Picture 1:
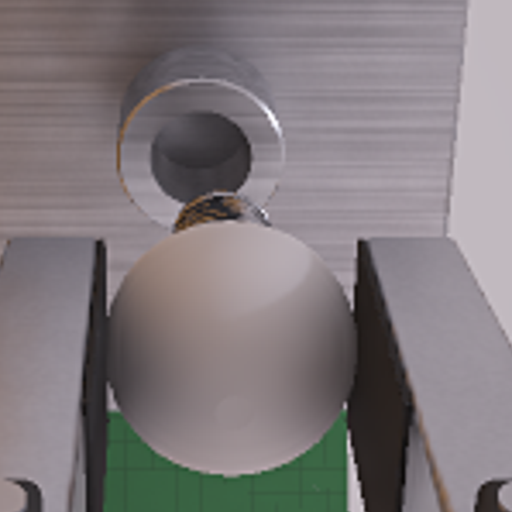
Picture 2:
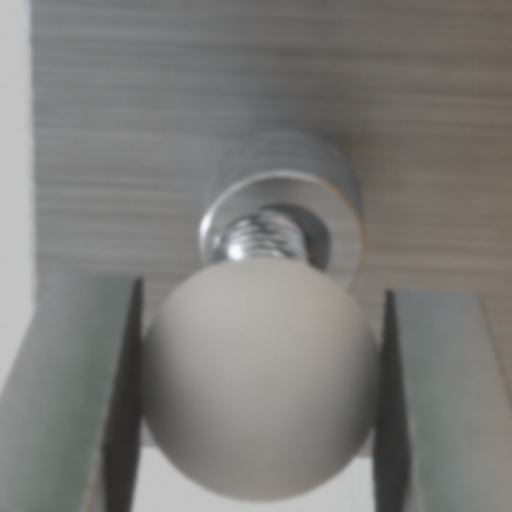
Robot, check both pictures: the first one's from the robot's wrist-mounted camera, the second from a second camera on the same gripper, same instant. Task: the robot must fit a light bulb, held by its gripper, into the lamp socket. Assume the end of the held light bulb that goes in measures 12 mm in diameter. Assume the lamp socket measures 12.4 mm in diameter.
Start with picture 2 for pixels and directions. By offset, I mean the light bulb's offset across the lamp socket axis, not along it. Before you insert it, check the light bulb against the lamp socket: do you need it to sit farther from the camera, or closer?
Farther

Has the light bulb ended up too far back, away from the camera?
No

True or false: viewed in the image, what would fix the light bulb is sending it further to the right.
True

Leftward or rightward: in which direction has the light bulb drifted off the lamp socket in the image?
Leftward

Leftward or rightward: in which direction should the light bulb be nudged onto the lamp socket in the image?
Rightward
